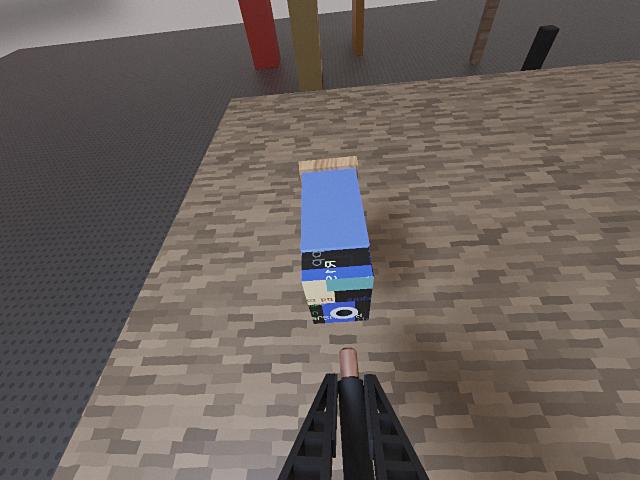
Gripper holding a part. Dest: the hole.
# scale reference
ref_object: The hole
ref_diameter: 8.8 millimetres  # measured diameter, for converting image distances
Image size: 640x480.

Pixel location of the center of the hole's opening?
[344, 312]

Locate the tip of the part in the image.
[347, 349]

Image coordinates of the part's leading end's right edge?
[353, 348]

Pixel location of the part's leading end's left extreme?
[341, 349]

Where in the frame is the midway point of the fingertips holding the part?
[350, 381]

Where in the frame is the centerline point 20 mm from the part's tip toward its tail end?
[351, 396]

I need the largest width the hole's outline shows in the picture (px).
17 px

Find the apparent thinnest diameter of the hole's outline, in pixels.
7 px

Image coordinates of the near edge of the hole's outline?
[343, 309]

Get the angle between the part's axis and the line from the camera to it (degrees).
73.5°

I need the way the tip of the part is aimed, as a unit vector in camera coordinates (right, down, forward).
[-0.03, -0.78, 0.63]

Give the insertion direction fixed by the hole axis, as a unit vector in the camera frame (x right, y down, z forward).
[-0.03, -0.78, 0.63]

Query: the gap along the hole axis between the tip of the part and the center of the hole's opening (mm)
18.5 mm

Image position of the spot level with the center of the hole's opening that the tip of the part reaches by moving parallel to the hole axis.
[344, 312]
